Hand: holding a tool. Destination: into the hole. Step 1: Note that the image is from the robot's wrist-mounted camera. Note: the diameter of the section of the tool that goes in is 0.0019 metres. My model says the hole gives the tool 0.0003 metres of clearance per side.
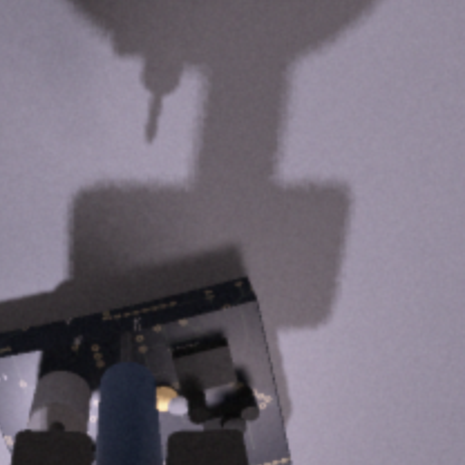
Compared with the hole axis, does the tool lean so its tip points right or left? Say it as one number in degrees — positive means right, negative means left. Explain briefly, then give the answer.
Tip at (127, 331)
30 mm back along its center line: (128, 449)
If it were straight, that would be at (125, 459)
The difference has a component of 1.4 px right
At about 9.81 px/mm, that's 1.4 / 9.81 = 0.1 mm
Its rear end leans asin(0.1 / 30) = 0° that way
Answer: 0
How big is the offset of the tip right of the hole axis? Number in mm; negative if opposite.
9.1
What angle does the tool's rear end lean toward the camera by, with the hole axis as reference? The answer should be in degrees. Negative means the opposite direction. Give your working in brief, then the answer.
If it were straight, the tool would be seen about 27° from end-on
It's seen about 25° from end-on
Its rear end leans 27 - 25 = 2° toward the camera, so its tip points away from the camera
Answer: 2
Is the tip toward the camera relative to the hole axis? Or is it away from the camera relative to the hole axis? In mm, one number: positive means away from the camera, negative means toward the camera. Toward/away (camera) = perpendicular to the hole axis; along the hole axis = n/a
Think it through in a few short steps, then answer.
Tip at (127, 331), hole at (57, 428)
Gap along the axis ≈ 8.8 mm
Pushed straight in, it lands at (127, 305)
Its miss has a component of 129.6 px toward the camera
Scale that way ≈ 5.18 px/mm
Offset = 129.6 / 5.18 = 25.0 mm
Answer: -25.0
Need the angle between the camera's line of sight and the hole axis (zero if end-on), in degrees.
36°
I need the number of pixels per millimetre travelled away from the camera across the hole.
4.6
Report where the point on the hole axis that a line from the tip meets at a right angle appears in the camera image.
(51, 459)
